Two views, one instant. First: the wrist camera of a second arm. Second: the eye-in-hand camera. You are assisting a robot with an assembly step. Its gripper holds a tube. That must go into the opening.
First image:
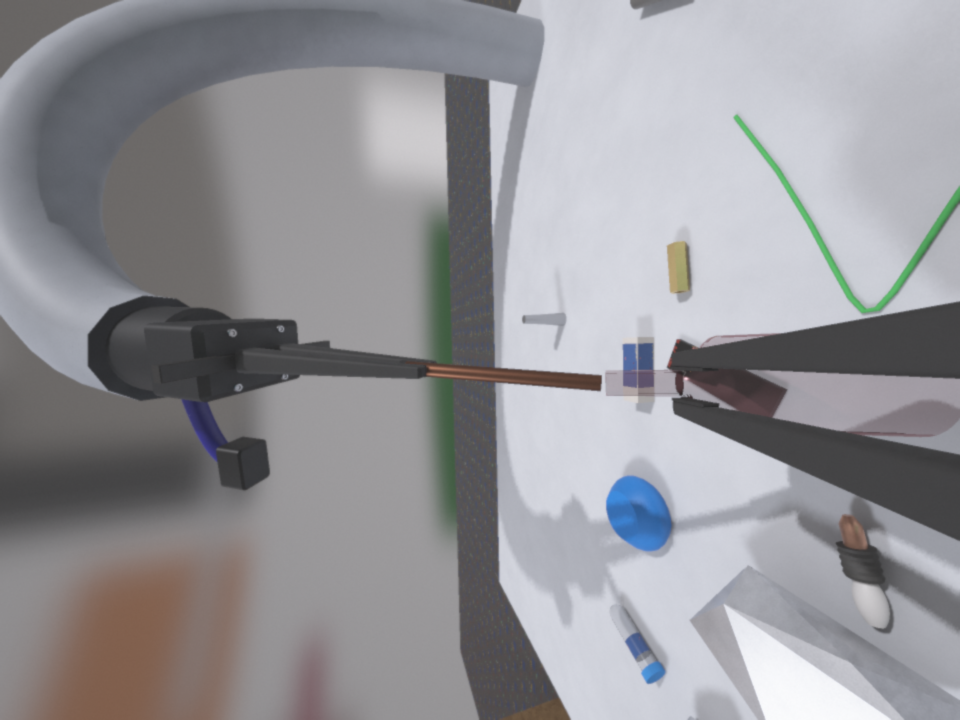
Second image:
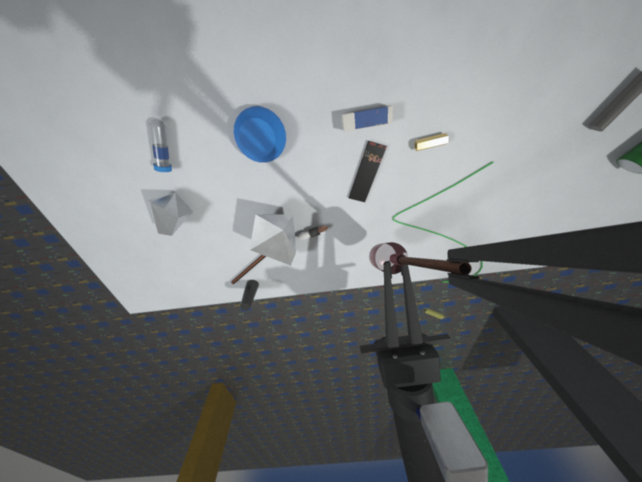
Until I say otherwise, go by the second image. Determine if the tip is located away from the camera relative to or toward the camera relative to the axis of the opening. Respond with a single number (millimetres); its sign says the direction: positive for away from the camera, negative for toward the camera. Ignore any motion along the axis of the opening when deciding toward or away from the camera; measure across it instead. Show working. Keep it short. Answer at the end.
The second image: tip at (402, 260), opening at (401, 260)
The first image: tip at (601, 383), opening at (605, 383)
Let g be the gap along the axis, d the offset away from the second image's camera, and s the offset downward in the second image
s ≈ 0.0 mm
In the second image it looks 0.6 mm out along the axis: 0.26 g + 0.97 d = 0.6
In the first image it looks 2.0 mm out along the axis: 1.0 g - 0.02 d - 0.04 s = 2.0
Solving: g = 2.0 mm, d = 0.1 mm
Final answer: 0.1
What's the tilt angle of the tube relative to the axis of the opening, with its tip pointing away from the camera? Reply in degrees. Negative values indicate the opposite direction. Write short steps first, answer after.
If it were straight, the tube would be seen about 15° from end-on
It's seen about 20° from end-on
Its tail end leans 20 - 15 = 5° away from the camera, so its tip points toward the camera
Final answer: -5
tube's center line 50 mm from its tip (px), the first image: (498, 375)
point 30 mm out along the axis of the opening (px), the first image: (541, 383)
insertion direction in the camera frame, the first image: [0.95, -0.03, -0.30]
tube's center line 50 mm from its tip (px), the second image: (424, 263)
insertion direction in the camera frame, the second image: [0.08, 0.03, 1.00]
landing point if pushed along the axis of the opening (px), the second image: (401, 260)
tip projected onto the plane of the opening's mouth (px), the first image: (605, 383)
